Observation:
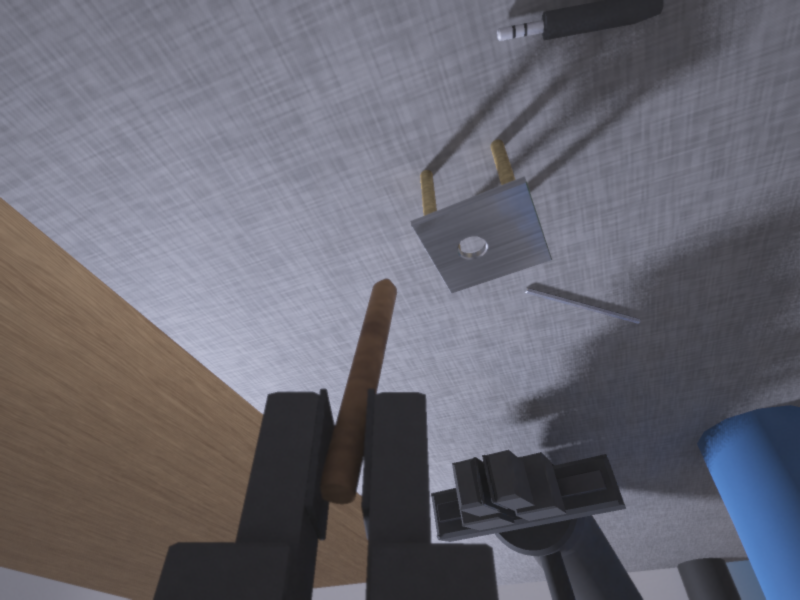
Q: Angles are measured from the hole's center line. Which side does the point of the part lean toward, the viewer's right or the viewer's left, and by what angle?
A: The viewer's right, 7°
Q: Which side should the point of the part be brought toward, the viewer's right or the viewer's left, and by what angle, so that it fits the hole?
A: The viewer's left, 7°
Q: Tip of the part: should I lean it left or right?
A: Left.
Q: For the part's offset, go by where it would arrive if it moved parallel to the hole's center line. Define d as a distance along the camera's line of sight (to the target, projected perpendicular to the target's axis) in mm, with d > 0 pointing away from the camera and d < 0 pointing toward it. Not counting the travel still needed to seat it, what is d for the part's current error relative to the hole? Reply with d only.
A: 3.6
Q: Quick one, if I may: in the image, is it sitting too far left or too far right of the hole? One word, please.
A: left
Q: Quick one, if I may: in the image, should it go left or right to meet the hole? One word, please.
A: right
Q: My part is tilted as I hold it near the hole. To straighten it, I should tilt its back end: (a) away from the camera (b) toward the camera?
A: a
